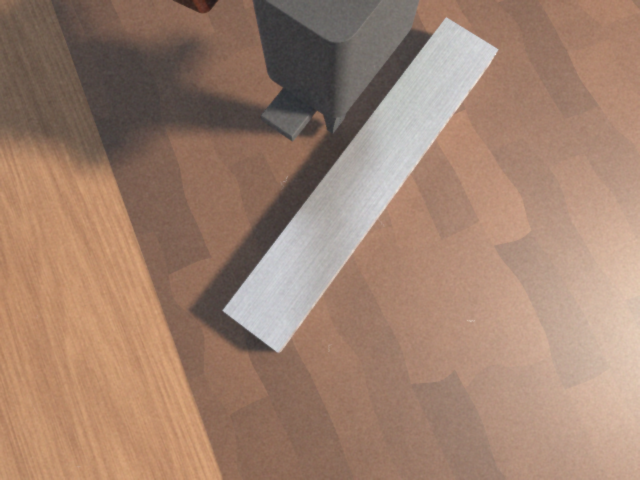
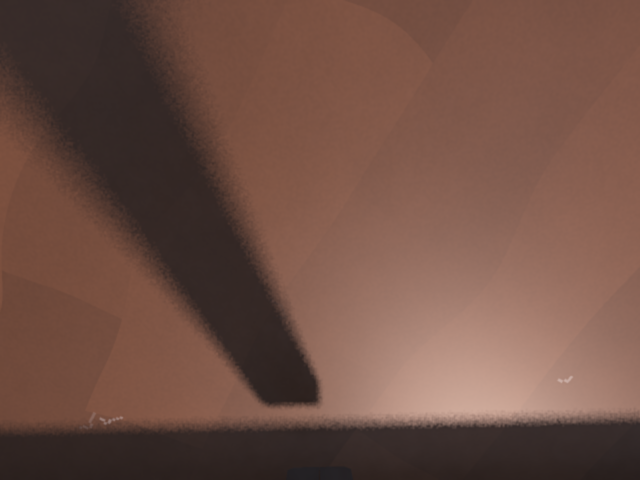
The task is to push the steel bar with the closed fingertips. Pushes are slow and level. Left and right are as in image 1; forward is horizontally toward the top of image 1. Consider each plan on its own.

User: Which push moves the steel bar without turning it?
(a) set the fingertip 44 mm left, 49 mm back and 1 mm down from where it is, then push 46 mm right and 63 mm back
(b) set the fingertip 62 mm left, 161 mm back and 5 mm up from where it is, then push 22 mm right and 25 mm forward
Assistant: (b)

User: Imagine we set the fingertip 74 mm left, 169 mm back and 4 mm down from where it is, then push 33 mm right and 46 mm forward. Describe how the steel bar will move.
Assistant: It slides along with almost no turn.

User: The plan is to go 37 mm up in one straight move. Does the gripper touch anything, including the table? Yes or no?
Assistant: No

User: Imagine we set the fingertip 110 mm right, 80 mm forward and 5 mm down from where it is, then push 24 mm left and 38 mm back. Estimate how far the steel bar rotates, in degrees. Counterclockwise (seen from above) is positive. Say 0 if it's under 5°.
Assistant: 0

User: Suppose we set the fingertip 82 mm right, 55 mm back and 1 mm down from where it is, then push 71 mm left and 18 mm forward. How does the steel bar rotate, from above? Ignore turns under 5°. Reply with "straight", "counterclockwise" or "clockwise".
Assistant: straight

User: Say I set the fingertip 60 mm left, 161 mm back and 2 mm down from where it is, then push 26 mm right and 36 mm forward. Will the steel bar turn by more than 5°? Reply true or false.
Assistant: false

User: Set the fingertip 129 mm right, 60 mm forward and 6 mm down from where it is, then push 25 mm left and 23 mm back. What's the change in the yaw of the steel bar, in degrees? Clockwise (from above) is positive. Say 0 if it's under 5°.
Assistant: 0

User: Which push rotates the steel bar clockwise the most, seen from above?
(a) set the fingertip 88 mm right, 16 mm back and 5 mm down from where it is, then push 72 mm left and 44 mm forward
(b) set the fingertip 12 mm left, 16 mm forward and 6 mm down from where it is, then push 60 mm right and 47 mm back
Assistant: (b)

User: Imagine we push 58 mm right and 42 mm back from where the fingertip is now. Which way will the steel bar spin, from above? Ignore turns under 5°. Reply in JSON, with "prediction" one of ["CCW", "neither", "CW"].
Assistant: {"prediction": "CW"}

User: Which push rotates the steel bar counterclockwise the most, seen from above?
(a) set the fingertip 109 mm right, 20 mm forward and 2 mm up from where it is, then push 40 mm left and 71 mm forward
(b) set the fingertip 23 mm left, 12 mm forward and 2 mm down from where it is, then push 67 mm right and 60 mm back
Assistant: (a)
